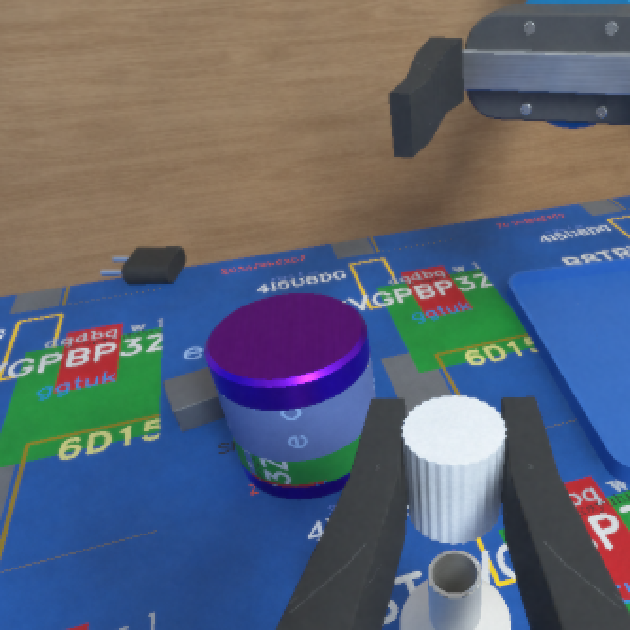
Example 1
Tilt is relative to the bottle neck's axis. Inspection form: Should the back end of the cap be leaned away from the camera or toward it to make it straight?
The back end should be leaned 2° toward the camera.
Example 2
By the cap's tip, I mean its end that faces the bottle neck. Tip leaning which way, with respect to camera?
Toward the camera.
